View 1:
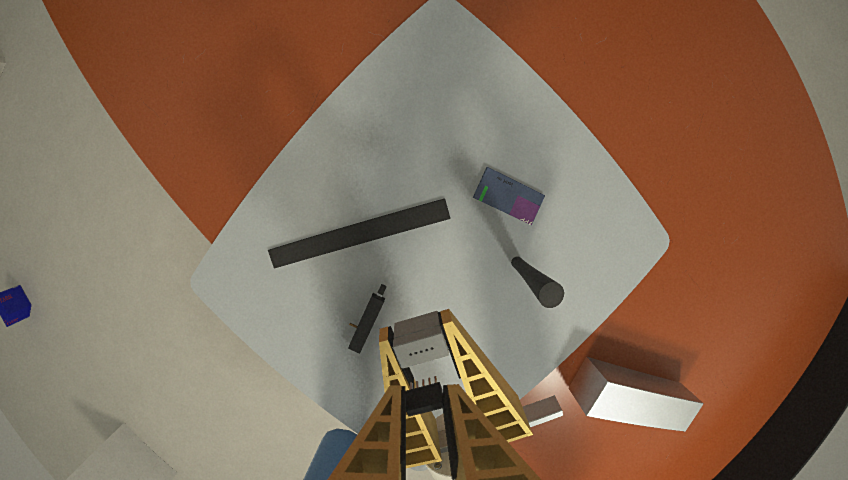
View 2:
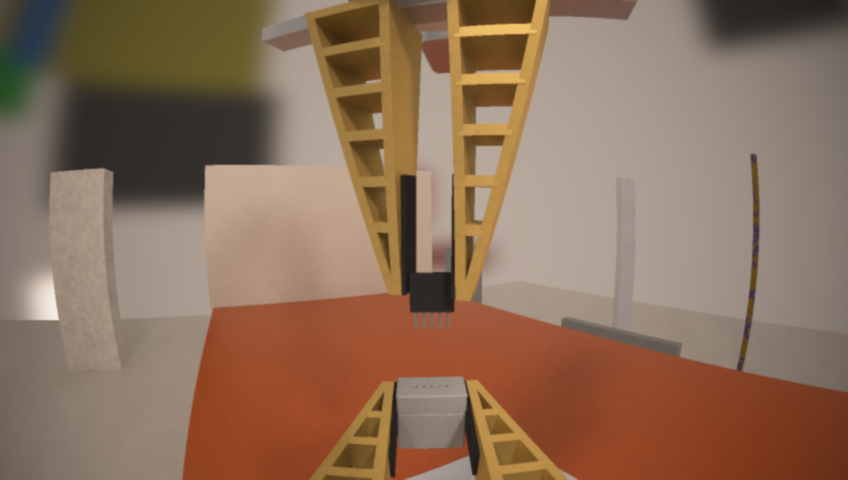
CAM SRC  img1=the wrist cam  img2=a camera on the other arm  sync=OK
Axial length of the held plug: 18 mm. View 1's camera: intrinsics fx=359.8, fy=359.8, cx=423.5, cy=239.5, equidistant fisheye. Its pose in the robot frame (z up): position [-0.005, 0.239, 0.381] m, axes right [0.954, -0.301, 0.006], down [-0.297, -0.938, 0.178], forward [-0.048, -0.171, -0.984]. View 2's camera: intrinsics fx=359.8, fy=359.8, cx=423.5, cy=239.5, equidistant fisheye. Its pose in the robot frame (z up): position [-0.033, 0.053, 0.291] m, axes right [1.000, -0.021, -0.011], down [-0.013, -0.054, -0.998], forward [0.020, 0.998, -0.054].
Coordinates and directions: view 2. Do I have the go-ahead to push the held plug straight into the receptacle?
Yes. It's lined up and straight, so guide it straight in.
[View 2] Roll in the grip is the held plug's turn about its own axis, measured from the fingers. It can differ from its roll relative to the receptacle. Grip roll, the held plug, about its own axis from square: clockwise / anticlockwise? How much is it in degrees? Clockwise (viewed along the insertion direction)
18° anticlockwise
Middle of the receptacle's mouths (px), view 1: (421, 351)
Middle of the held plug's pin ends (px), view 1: (423, 380)
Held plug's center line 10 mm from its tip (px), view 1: (424, 395)
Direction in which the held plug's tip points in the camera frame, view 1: [-0.04, -0.26, 0.97]
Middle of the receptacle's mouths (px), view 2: (431, 386)
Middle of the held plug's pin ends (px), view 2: (431, 328)
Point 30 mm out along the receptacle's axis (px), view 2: (431, 303)
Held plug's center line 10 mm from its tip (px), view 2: (431, 298)
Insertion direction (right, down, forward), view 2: [0.00, 0.99, 0.14]
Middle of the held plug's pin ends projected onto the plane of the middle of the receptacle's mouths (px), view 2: (431, 386)
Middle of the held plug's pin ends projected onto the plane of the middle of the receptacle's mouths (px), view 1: (421, 351)
